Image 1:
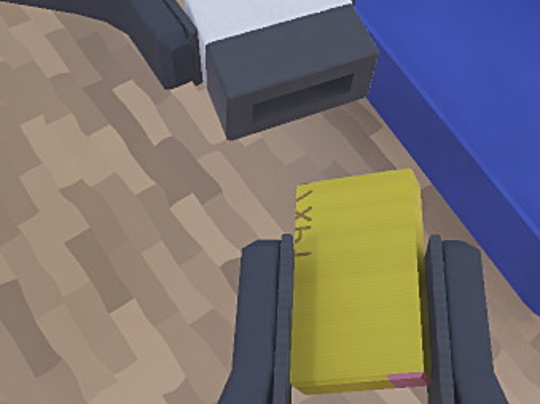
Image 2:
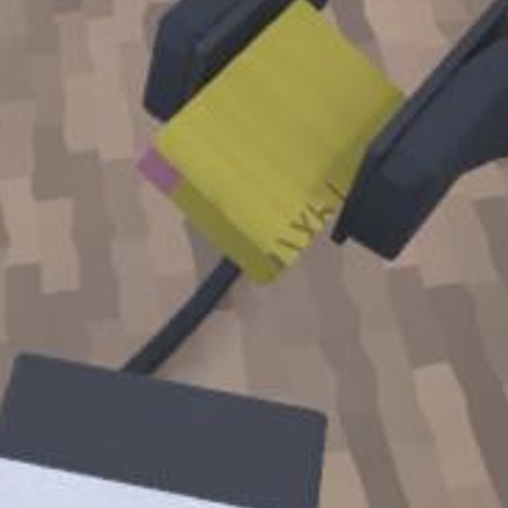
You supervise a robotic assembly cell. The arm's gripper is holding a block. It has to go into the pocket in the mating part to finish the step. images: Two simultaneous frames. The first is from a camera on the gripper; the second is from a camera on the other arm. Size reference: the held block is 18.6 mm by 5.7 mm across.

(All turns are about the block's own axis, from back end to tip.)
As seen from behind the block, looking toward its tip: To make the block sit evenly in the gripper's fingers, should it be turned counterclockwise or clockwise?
clockwise
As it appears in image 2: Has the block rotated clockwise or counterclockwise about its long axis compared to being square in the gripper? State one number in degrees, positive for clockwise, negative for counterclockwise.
18.4
